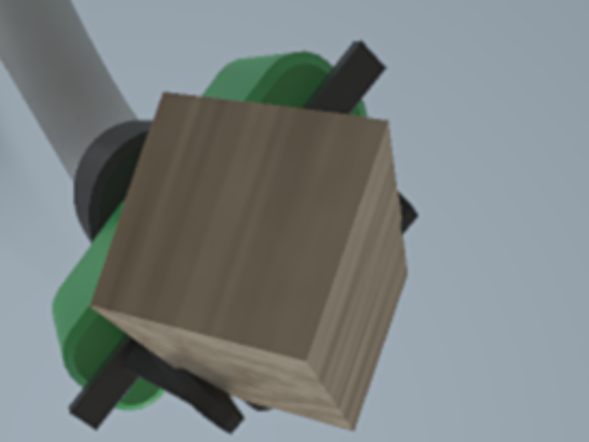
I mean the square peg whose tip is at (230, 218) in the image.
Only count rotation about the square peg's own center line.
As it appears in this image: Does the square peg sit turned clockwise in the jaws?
no

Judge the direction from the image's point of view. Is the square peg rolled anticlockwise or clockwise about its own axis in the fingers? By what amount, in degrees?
anticlockwise, 24.5°

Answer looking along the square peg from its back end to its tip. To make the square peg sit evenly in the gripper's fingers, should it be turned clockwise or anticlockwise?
anticlockwise
